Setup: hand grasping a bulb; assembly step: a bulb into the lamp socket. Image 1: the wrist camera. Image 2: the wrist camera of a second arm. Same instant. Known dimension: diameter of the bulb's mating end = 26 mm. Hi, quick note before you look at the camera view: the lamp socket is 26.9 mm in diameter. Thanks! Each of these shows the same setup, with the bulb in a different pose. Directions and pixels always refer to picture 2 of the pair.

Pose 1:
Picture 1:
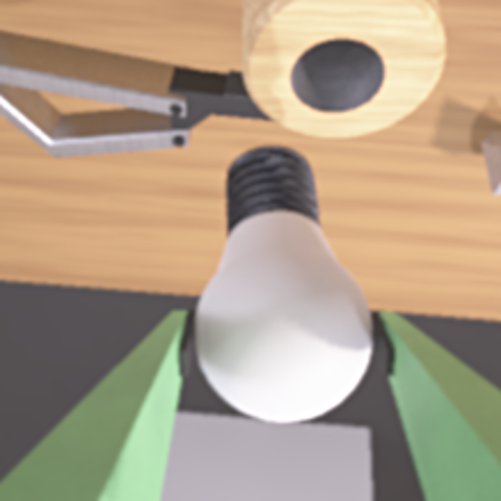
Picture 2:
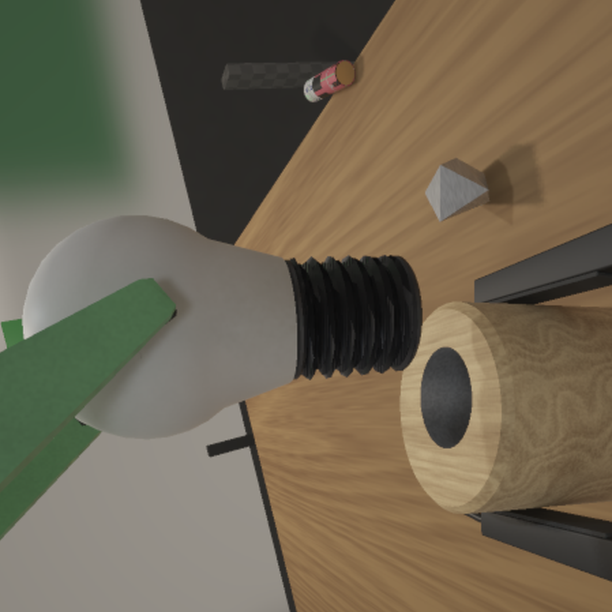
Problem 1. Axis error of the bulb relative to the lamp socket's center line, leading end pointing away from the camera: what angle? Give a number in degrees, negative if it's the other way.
-3
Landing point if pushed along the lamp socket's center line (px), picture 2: (481, 316)
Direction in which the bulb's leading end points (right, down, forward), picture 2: [0.97, -0.10, 0.22]

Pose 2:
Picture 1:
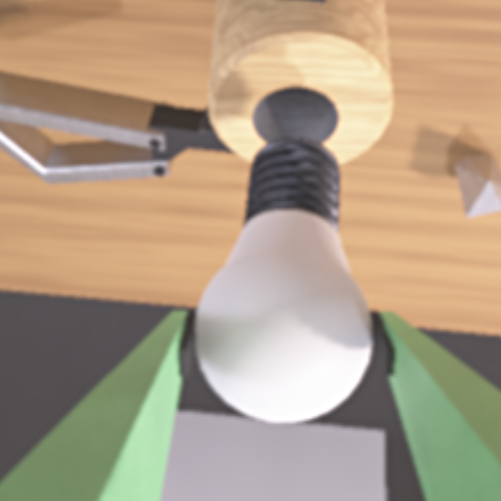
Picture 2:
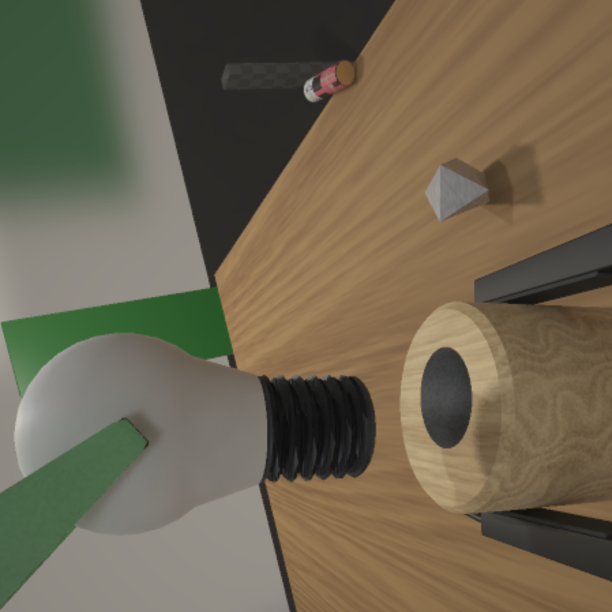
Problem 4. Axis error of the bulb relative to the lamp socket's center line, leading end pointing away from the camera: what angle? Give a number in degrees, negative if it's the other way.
3
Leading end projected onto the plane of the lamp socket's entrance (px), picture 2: (445, 423)
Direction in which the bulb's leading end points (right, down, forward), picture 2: [0.94, -0.01, 0.33]

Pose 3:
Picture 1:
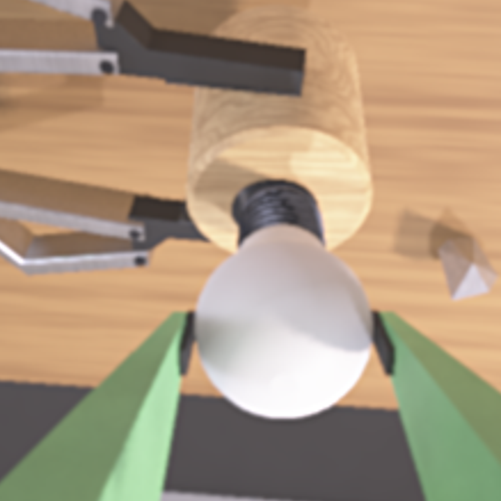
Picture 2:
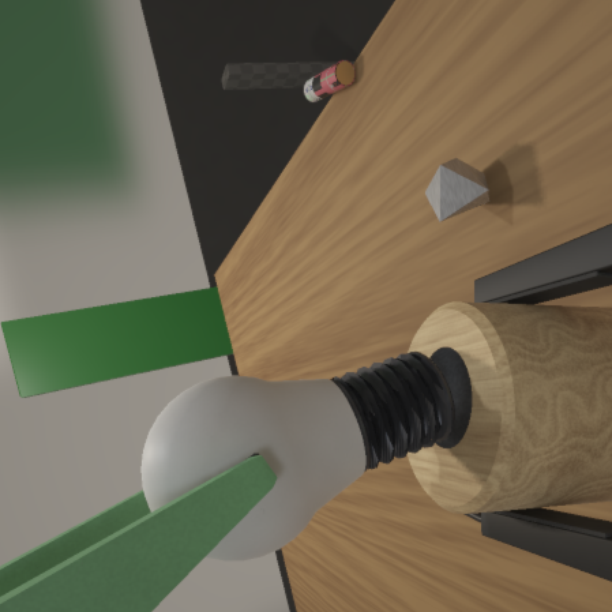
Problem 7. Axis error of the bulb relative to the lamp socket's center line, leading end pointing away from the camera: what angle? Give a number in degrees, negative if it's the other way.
1
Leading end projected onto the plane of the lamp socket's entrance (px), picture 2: (440, 395)
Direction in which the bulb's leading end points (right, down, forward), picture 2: [0.91, -0.32, 0.28]

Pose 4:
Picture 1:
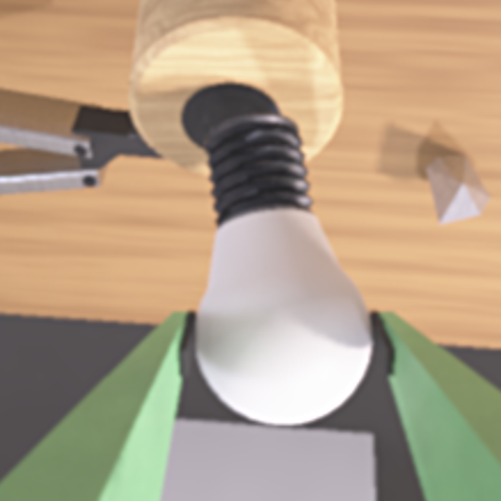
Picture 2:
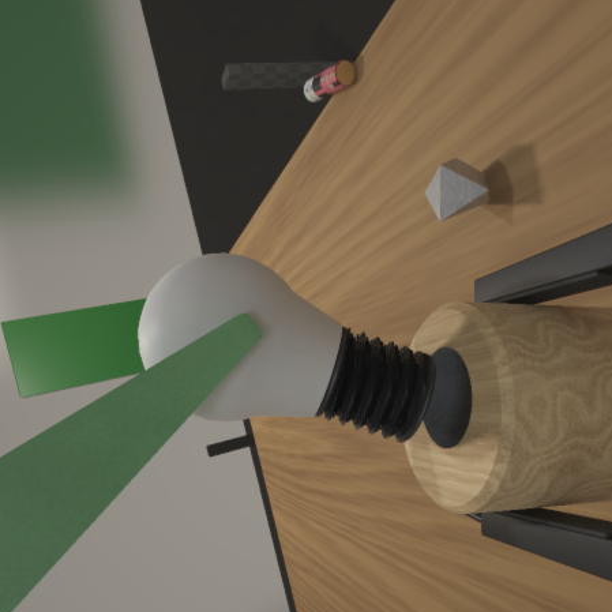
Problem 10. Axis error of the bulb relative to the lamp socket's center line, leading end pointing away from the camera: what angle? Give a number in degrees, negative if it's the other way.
-9
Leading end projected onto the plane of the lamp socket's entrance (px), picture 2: (433, 398)
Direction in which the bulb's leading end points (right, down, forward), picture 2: [0.95, 0.29, 0.11]

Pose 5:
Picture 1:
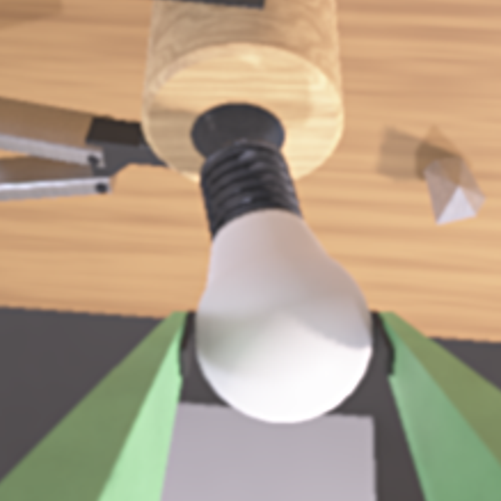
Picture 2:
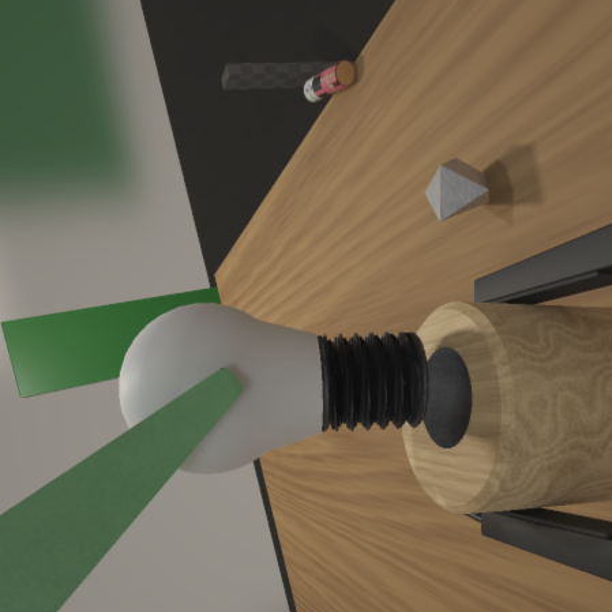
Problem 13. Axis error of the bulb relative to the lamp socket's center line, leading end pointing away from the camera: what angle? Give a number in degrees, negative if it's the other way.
-11
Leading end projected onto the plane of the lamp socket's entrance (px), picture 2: (440, 379)
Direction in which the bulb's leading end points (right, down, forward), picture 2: [1.00, -0.05, 0.08]

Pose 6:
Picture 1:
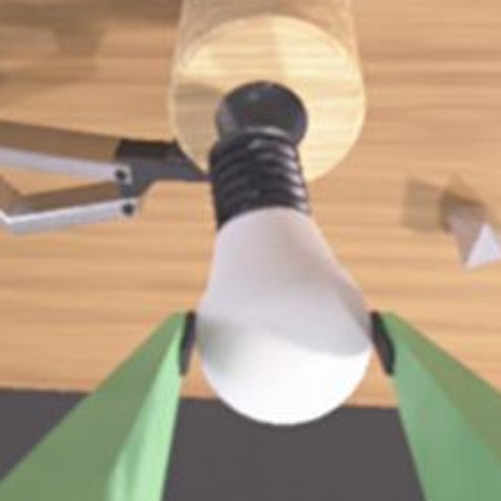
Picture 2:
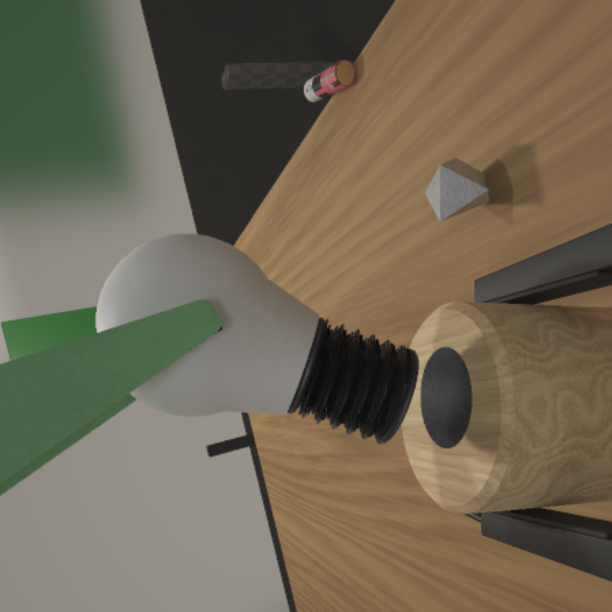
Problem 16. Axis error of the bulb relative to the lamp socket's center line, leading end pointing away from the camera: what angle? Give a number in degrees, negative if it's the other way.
-9
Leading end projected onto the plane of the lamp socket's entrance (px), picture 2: (449, 396)
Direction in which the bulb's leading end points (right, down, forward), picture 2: [0.94, 0.31, 0.11]
